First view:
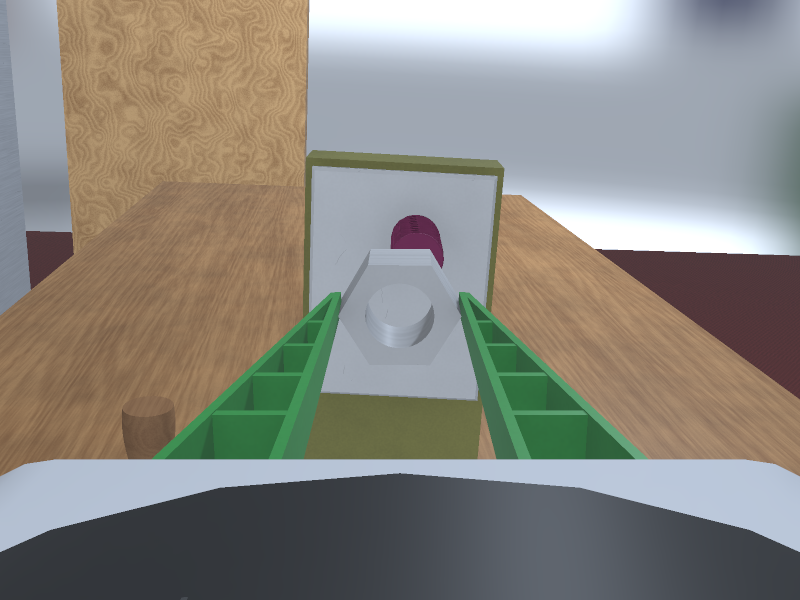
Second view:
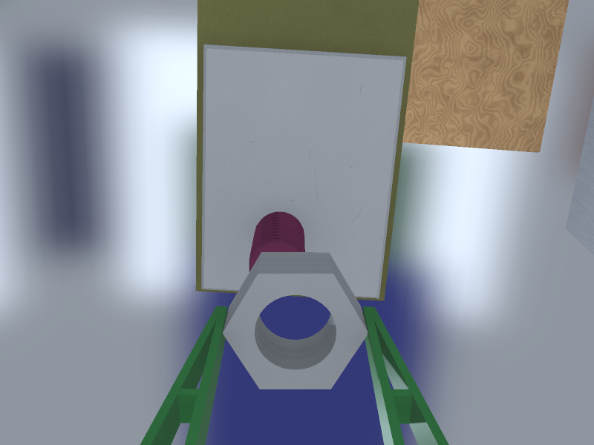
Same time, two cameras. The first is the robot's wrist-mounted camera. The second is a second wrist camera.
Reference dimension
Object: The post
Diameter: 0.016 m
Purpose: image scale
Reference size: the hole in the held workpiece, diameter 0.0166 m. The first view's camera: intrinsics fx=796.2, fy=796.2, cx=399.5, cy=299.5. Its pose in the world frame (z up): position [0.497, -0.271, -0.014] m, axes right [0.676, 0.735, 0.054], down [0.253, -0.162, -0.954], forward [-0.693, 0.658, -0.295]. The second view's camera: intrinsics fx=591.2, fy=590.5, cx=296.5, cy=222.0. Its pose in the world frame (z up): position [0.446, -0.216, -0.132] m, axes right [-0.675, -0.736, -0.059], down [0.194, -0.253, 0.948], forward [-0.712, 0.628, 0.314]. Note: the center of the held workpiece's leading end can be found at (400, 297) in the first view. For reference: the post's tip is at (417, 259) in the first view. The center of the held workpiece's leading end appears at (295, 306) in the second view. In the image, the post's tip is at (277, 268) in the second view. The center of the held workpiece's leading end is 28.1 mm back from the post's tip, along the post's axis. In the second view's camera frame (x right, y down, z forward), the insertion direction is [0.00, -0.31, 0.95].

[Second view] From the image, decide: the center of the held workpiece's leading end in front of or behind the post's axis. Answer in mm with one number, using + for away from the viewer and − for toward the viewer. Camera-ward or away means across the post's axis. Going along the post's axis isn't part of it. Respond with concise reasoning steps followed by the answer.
The second view: leading end at (295, 306), post at (277, 268)
The first view: leading end at (400, 297), post at (417, 259)
Let g be the gap along the axis, d the offset away from the second view's camera, and s the offset to the right in the second view
s ≈ 4.7 mm
In the second view it looks 8.1 mm out along the axis: 0.39 g + 0.92 d - 0.03 s = 8.1
In the first view it looks 9.2 mm out along the axis: 0.25 g - 0.96 d - 0.11 s = 9.2
Solving: g = 27.9 mm, d = -2.9 mm
Final answer: -2.9
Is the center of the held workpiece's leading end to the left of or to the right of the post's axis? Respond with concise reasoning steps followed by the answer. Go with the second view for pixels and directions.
Leading end at (295, 306), post at (277, 268)
Gap along the axis ≈ 28.1 mm
Pushed straight on, it lands at (295, 259)
Its miss has a component of 17.5 px to the right
Scale that way ≈ 3.7 px/mm
Offset = 17.5 / 3.7 = 4.7 mm
Final answer: right
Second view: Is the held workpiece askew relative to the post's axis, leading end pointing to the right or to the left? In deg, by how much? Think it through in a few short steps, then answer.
Leading end at (295, 306)
10 mm back along its center line: (295, 325)
If it were straight, that would be at (295, 327)
The difference has a component of 0.2 px to the right
At about 4.8 px/mm, that's 0.2 / 4.8 = 0.0 mm
Its back end leans asin(0.0 / 10) = 0° that way
Final answer: 0 degrees
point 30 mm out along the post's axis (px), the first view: (419, 288)
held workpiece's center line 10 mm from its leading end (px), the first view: (399, 310)
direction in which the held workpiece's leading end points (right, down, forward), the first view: [0.01, -0.34, 0.94]
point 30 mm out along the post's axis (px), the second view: (273, 320)
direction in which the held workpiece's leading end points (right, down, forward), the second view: [-0.01, -0.27, 0.96]
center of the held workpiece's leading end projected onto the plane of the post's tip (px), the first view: (400, 268)
